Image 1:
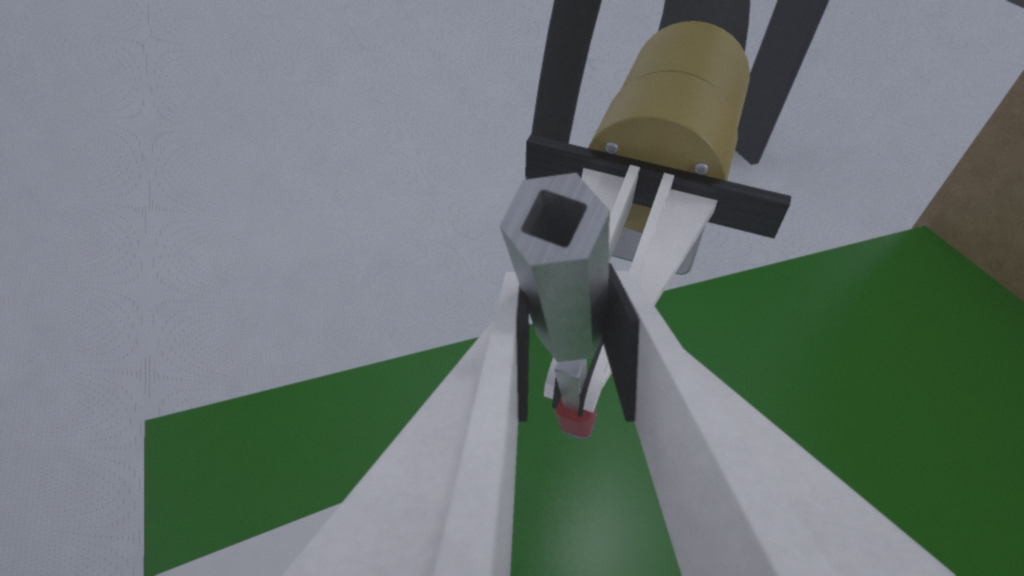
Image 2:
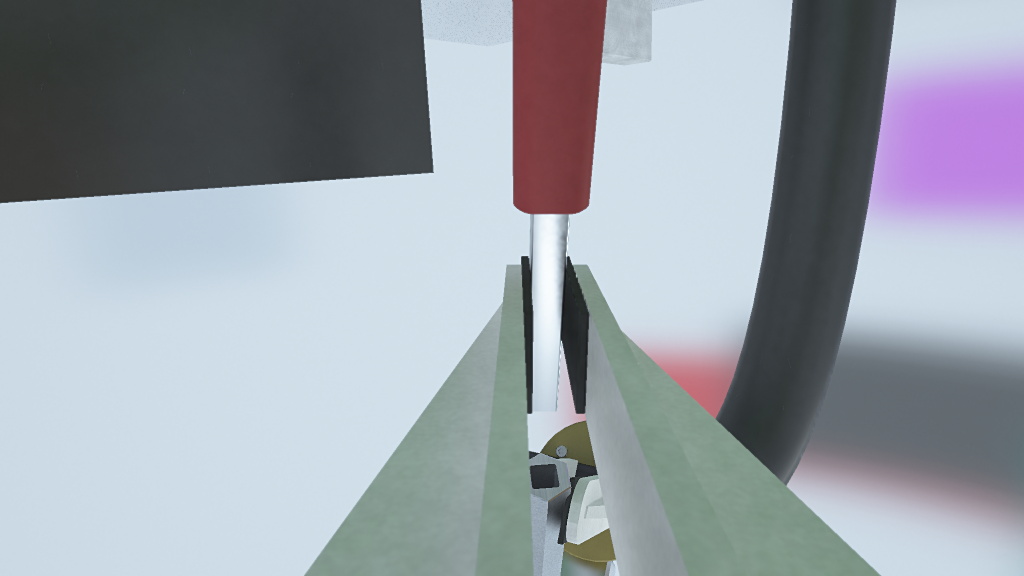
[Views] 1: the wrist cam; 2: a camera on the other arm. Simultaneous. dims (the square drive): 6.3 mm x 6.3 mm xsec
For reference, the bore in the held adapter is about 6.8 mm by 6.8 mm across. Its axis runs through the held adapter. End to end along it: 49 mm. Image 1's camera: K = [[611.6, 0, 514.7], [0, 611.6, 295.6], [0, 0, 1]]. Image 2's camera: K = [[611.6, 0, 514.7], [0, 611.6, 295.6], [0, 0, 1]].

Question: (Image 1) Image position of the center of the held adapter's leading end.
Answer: (571, 331)
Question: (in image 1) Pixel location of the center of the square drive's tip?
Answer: (570, 361)
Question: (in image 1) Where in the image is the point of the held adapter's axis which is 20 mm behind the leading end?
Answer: (566, 296)
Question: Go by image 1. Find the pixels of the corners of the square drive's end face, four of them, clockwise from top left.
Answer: (563, 348), (584, 354), (577, 375), (556, 368)
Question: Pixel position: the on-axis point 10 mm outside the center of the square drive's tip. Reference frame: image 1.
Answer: (568, 350)
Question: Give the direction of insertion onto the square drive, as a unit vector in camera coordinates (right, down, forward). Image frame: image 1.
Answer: [0.12, 0.35, 0.93]
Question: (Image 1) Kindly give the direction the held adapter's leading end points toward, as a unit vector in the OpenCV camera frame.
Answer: [0.13, 0.35, 0.93]
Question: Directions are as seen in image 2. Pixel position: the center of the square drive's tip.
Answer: (541, 401)
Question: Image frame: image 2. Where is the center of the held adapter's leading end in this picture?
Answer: (544, 476)
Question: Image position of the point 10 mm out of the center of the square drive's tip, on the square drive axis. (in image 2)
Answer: (540, 430)
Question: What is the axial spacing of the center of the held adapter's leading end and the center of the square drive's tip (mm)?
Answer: 28
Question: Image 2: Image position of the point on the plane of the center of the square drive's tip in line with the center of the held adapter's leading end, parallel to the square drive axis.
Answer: (548, 400)
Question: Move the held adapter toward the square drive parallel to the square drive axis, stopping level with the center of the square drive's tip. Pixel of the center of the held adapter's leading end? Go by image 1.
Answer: (575, 365)
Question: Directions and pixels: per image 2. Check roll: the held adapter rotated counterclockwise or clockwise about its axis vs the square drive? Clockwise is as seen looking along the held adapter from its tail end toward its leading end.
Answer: Clockwise
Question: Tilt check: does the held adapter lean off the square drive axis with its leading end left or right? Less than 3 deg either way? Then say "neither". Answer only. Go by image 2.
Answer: neither
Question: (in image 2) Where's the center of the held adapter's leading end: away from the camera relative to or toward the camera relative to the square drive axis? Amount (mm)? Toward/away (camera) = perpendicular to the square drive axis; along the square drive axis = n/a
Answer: 1 mm away
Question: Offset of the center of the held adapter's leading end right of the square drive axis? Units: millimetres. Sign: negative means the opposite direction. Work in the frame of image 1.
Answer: 1
